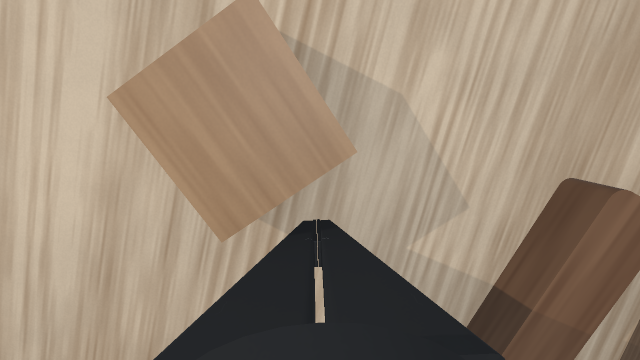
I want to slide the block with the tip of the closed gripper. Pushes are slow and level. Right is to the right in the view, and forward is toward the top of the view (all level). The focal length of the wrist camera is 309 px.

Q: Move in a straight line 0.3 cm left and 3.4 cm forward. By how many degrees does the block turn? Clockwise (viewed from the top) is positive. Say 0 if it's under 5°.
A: -14

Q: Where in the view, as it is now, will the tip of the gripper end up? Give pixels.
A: [309, 142]

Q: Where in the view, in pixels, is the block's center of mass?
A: [247, 124]

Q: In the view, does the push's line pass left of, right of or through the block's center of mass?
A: Right of it
